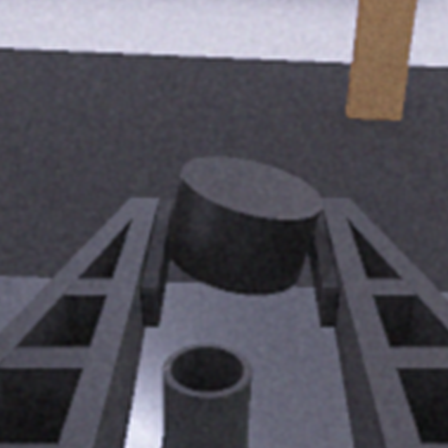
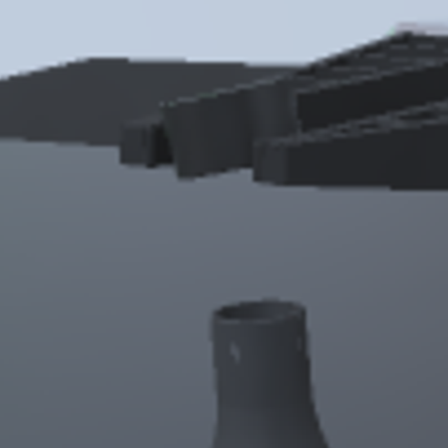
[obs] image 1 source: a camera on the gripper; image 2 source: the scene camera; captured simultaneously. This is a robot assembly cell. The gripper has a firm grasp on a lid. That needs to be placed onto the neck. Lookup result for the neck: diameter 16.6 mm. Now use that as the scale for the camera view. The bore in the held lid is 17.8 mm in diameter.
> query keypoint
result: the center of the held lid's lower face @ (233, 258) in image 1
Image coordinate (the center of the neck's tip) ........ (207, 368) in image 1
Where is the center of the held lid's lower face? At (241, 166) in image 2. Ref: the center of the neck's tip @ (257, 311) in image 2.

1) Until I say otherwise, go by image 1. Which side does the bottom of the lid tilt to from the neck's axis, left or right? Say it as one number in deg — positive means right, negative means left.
-11
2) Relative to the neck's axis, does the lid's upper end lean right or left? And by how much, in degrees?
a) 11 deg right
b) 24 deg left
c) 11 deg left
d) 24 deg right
a
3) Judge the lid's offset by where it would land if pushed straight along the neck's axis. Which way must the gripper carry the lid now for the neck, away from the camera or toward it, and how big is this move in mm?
Away from the camera, 3.3 mm.
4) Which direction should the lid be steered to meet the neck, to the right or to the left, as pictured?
It should be steered to the left.
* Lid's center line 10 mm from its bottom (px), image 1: (247, 204)
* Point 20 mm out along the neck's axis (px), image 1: (210, 273)
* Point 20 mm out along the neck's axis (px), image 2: (247, 198)
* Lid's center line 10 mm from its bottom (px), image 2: (228, 110)
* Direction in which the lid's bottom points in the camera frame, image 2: [0.22, 0.97, 0.00]
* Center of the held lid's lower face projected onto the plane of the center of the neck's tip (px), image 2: (253, 304)
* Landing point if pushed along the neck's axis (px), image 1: (227, 380)
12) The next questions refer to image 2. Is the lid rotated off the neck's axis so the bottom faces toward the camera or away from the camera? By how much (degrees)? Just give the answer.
Toward, 7 deg
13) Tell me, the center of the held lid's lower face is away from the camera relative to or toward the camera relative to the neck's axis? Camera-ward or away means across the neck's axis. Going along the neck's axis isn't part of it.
Away
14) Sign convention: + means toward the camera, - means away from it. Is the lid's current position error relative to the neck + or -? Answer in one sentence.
The error is -.
